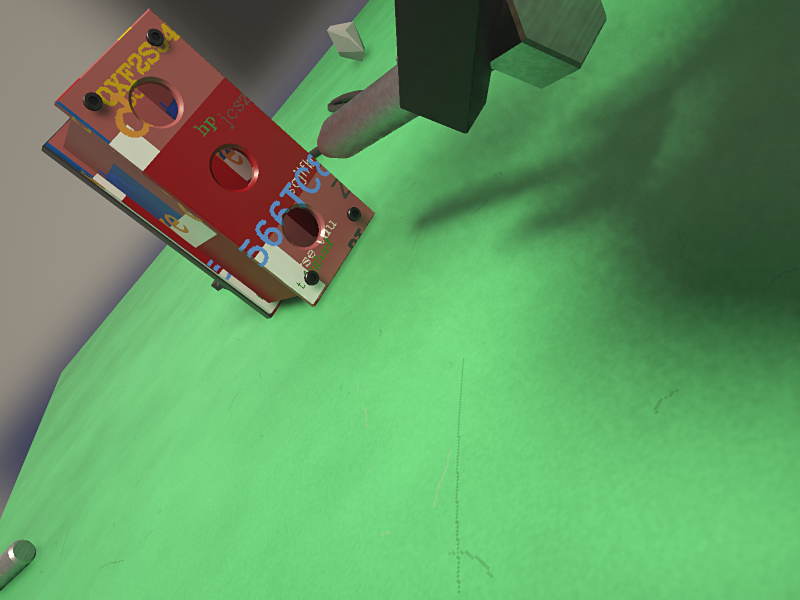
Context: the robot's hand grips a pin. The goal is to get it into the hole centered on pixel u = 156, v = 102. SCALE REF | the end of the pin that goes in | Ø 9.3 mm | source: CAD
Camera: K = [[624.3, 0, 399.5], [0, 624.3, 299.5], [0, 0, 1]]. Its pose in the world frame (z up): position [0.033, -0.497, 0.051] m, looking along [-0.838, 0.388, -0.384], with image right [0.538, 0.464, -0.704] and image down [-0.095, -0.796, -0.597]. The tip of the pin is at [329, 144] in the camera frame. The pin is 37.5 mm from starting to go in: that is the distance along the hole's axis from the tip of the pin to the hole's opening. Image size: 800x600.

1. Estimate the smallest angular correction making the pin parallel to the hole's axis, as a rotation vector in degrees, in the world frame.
[0, 0, 0]
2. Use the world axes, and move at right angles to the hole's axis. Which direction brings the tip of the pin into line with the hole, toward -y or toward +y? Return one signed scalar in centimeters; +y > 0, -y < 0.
-0.18
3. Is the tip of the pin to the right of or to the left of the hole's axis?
right
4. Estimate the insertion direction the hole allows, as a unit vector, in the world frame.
[-1.00, 0.00, 0.00]
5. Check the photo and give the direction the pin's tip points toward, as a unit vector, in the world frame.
[-1.00, 0.00, 0.00]
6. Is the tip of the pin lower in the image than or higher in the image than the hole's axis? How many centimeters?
1.68 cm lower
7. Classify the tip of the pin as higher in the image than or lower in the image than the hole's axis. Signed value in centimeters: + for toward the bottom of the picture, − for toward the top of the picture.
1.68
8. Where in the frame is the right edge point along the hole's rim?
[180, 107]
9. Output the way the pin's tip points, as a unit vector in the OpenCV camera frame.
[-0.54, 0.10, 0.84]
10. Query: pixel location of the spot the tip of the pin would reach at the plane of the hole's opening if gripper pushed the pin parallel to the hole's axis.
[266, 187]
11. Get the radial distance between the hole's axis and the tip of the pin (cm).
3.32
